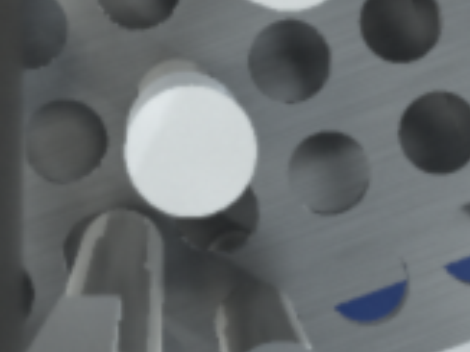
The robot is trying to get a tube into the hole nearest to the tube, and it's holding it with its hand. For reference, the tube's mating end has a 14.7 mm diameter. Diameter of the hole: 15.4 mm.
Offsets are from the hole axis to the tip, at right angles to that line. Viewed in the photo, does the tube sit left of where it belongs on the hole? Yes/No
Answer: No

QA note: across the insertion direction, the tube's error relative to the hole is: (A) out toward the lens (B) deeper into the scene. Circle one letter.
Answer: A
